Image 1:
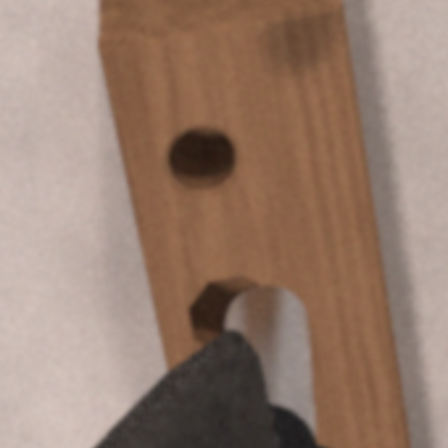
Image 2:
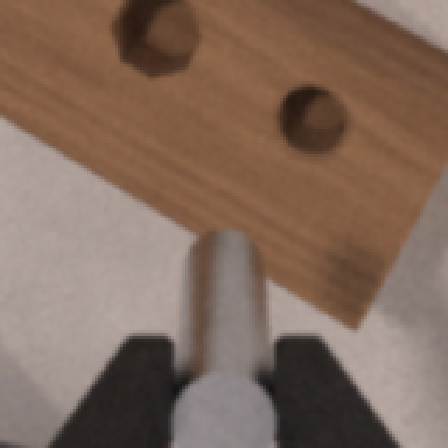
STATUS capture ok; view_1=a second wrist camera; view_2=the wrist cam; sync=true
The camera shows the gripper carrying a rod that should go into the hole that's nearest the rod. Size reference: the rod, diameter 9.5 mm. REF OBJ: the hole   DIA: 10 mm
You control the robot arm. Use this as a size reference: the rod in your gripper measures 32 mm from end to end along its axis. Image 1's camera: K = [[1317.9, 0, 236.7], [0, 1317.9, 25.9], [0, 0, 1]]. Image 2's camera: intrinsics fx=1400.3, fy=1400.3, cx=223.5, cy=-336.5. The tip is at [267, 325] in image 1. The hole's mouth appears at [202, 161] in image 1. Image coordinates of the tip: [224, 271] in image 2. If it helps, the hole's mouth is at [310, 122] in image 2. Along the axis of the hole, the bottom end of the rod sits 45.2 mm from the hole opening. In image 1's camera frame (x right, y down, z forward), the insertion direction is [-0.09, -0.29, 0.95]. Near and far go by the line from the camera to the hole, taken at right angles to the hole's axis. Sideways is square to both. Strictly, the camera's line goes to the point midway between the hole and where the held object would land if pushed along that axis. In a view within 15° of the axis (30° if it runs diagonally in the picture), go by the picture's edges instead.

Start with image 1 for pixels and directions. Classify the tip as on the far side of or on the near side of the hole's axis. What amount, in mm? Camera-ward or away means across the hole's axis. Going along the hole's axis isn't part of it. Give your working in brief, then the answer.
Image 1: tip at [267, 325], hole at [202, 161]
Image 2: tip at [224, 271], hole at [310, 122]
Let g be the gap along the axis, d the offset away from image 1's camera, and s the offset to the right in image 1
s ≈ 3.9 mm
In image 1 it looks 19.5 mm out along the axis: 0.39 g + 0.92 d - 0.02 s = 19.5
In image 2 it looks -2.3 mm across the axis (right is positive): -1.0 d - 0.06 s = -2.3
Solving: g = 45.3 mm, d = 2.1 mm
=> Far side, 2.1 mm
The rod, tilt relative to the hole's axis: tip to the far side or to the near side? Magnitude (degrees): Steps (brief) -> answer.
Tip at [267, 325]
10 mm back along its center line: [266, 358]
If it were straight, that would be at [278, 372]
The difference has a component of 14.6 px to the near side
At about 8.23 px/mm, that's 14.6 / 8.23 = 1.8 mm
Its back end leans asin(1.8 / 10) = 10° that way, so its tip points to the far side
=> Far side, 10°
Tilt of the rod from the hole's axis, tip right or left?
Right
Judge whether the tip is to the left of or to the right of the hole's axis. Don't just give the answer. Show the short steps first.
Tip at [267, 325], hole at [202, 161]
Gap along the axis ≈ 45.2 mm
Pushed straight in, it lands at [231, 168]
Its miss has a component of 26.4 px right
Scale that way ≈ 6.85 px/mm
Offset = 26.4 / 6.85 = 3.9 mm
=> Right
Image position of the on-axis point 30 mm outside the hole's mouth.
[219, 255]
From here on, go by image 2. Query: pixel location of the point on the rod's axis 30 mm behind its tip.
[224, 413]
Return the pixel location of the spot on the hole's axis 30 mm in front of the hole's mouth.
[276, 200]
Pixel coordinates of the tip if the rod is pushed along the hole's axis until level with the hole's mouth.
[286, 138]
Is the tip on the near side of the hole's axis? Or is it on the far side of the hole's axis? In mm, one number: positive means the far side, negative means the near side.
+3.8
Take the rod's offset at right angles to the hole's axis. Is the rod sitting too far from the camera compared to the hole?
Yes
